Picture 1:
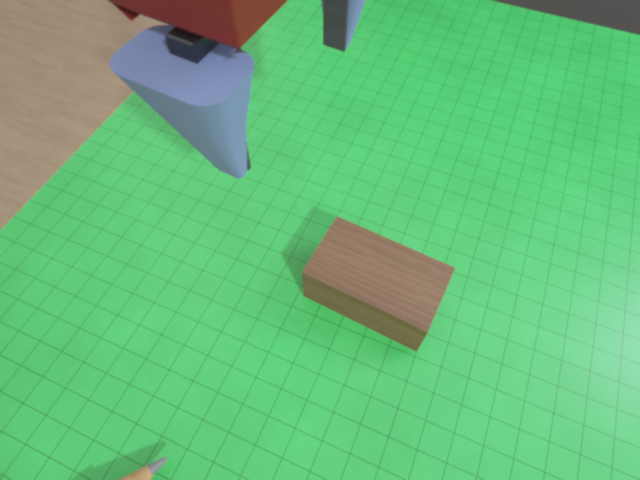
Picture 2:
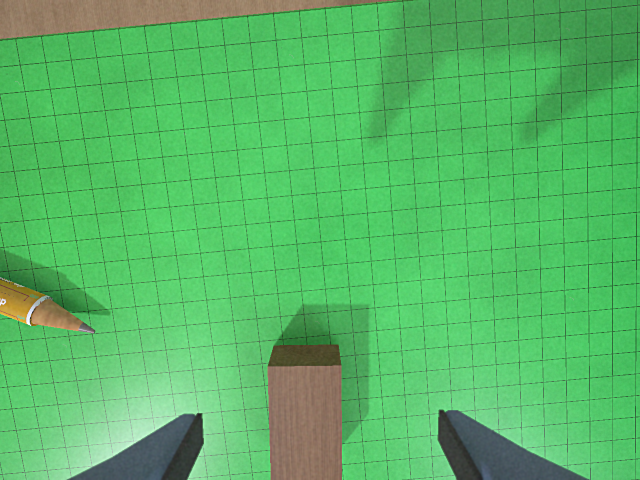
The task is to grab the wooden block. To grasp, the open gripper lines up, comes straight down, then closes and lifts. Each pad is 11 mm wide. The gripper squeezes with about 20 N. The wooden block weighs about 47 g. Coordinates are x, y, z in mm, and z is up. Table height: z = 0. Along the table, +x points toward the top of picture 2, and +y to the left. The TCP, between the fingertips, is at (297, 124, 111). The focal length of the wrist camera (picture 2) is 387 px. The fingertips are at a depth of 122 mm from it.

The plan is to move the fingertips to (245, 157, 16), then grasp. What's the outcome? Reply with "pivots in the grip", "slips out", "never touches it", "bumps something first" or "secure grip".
bumps something first

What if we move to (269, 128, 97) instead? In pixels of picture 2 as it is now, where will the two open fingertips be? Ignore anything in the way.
(208, 476) and (414, 473)

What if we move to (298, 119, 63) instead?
(248, 359) and (417, 357)

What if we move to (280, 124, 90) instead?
(221, 436) and (418, 434)

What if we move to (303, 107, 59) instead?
(275, 345) and (440, 343)

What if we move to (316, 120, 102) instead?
(221, 358) and (443, 355)

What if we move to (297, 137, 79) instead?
(195, 379) and (381, 376)

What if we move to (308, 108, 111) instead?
(256, 394) and (492, 391)
